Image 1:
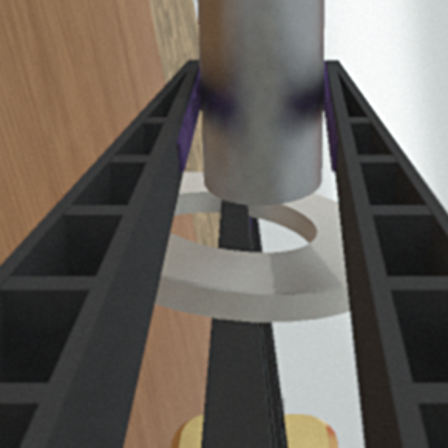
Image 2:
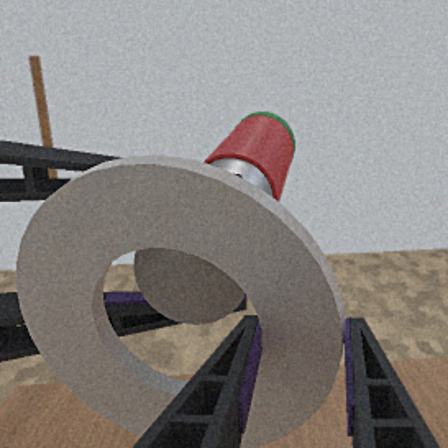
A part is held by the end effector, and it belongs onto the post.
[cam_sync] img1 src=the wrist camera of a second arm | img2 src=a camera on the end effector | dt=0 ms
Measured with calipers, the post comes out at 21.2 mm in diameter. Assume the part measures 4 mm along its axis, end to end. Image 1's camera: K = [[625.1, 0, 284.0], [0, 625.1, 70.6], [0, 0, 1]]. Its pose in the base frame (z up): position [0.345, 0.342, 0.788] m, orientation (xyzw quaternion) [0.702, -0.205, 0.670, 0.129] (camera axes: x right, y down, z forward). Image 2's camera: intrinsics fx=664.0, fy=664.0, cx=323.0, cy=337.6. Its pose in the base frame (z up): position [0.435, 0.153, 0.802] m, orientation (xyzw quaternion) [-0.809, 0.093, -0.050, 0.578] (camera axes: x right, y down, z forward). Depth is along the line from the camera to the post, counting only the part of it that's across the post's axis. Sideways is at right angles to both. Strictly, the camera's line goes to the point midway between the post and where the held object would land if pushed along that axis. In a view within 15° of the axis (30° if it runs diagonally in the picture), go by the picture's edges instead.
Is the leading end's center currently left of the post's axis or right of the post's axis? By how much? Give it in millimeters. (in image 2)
Right, 3 mm
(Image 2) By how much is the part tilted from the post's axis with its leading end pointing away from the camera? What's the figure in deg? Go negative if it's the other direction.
-12
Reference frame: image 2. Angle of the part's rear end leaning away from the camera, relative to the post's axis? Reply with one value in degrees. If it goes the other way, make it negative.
12
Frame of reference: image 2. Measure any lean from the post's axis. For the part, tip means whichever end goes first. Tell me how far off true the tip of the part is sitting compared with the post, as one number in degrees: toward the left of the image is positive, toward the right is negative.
-3°
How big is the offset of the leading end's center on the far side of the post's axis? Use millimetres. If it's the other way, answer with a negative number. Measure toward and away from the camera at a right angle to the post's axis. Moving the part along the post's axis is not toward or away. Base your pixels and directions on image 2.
4
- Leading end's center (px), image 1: x=236, y=218
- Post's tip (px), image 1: x=263, y=178
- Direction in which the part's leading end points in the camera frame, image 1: [0.15, -0.98, -0.10]
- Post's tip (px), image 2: x=191, y=272
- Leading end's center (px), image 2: x=184, y=314
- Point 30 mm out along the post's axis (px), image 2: x=150, y=343
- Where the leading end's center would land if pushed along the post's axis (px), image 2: x=193, y=297
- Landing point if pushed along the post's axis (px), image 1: x=235, y=178
